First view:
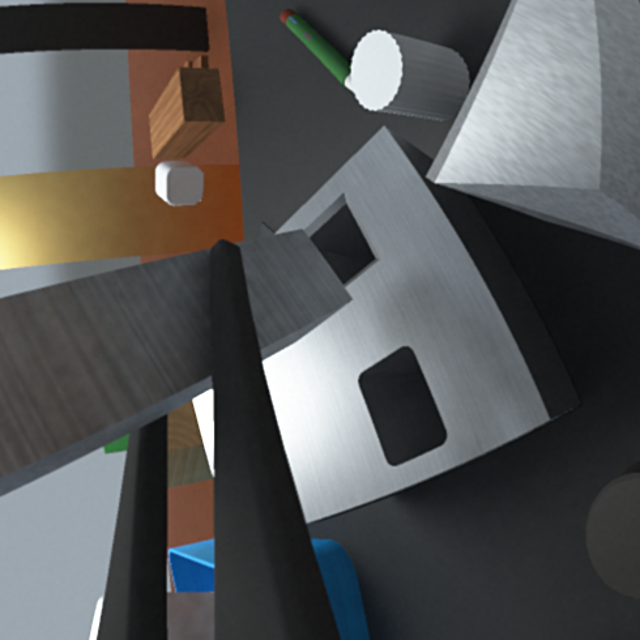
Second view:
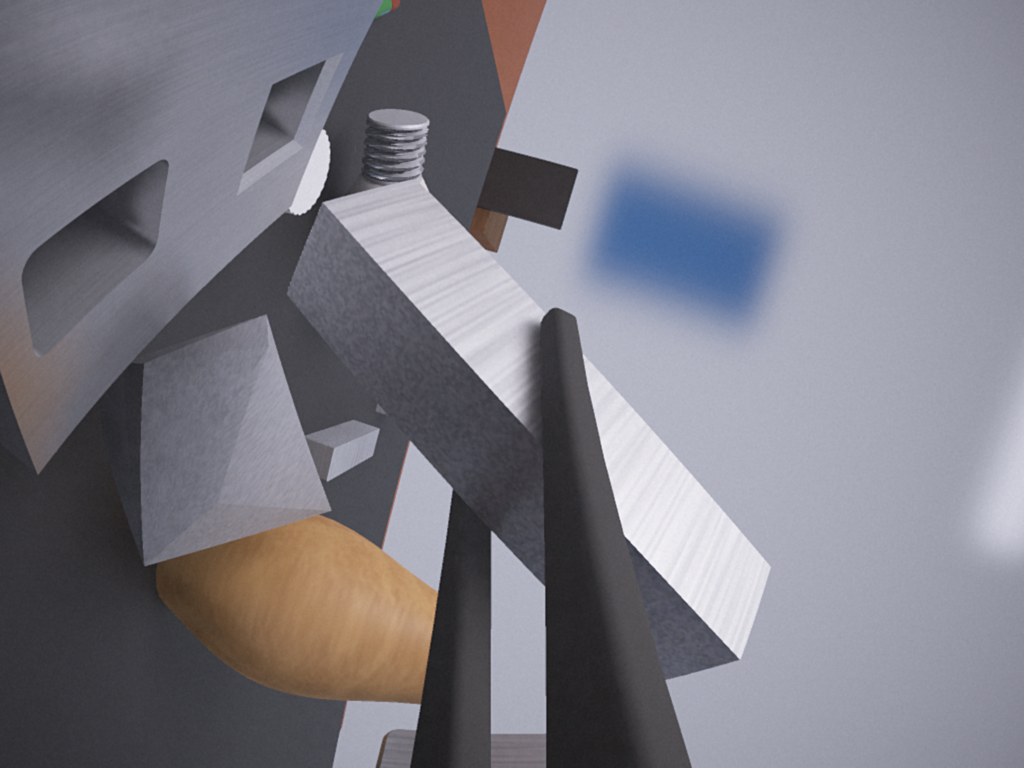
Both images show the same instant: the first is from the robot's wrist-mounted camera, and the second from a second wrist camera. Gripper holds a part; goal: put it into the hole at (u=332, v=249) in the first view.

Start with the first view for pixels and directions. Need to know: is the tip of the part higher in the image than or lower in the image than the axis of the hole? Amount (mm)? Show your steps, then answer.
Tip at (300, 287), hole at (332, 249)
Gap along the axis ≈ 23.3 mm
Pushed straight in, it lands at (358, 298)
Its miss has a component of 40.9 px down in the image
Scale that way ≈ 3.71 px/mm
Offset = 40.9 / 3.71 = 11.0 mm
Answer: lower, 11.0 mm
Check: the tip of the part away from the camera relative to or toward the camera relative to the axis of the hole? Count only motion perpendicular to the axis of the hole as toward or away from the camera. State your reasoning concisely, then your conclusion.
The first view: tip at (300, 287), hole at (332, 249)
The second view: tip at (348, 233), hole at (289, 120)
Let g be the gap along the axis, d the offset away from the first view's camera, and s the offset downward in the first view
s ≈ 11.0 mm
In the first view it looks 4.7 mm out along the axis: 0.65 g + 0.76 d - 0.05 s = 4.7
In the second view it looks 17.2 mm out along the axis: 0.94 g + 0.07 d - 0.34 s = 17.2
Solving: g = 23.2 mm, d = -13.0 mm
Answer: toward
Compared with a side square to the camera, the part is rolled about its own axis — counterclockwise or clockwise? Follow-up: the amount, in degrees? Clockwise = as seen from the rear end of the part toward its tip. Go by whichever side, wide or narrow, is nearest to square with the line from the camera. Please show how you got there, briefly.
Across its tip, its midline runs from (277, 255) to (322, 319)
Square to the camera, that would run from (285, 250) to (314, 324)
So it's rolled about 15° counterclockwise
Answer: counterclockwise, 15 degrees
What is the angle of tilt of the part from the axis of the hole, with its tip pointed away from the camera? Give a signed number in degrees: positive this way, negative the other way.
16
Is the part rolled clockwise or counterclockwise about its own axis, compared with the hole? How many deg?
0 degrees
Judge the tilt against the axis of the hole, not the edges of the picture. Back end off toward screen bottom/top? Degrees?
Toward screen bottom, 15°
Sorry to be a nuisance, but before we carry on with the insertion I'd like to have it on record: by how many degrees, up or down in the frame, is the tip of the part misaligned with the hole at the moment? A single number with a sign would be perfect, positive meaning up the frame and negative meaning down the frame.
+15°
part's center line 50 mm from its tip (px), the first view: (134, 353)
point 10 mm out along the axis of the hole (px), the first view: (309, 242)
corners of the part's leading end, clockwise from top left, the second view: (322, 202), (410, 179), (368, 256), (288, 288)
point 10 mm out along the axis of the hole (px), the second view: (333, 146)
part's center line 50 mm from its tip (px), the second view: (570, 477)
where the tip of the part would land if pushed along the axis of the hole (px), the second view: (232, 160)
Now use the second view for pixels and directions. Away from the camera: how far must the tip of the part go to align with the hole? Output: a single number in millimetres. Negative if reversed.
13.0
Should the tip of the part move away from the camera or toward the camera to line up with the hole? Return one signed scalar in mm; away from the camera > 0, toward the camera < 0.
13.0
